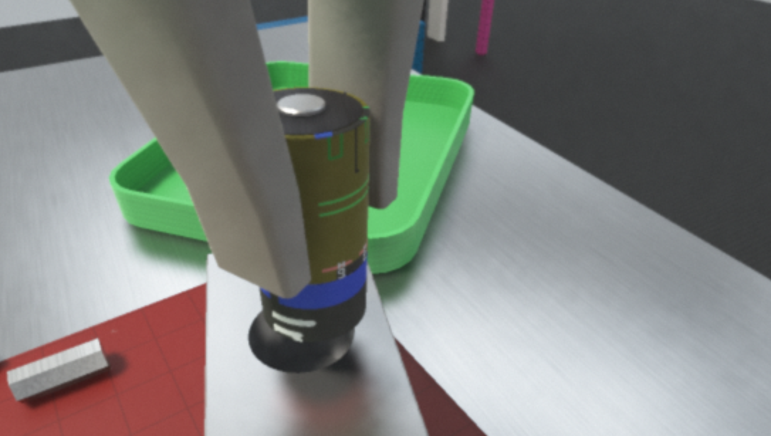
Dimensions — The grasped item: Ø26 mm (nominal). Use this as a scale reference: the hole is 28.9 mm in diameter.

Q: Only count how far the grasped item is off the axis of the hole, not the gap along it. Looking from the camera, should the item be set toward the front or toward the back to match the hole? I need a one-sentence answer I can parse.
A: It should be set toward the back.
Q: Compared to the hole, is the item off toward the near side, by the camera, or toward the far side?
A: Toward the near side, 3.2 mm.
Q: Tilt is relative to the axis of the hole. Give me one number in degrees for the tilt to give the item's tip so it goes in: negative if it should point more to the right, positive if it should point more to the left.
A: -2°
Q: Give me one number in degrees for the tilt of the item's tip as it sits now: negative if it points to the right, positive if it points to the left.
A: +2°
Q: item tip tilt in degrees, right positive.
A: -2
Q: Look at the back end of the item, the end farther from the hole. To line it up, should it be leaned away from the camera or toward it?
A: Toward it
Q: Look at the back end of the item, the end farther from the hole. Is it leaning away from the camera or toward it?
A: Away
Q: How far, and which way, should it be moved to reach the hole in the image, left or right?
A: 4.2 mm left
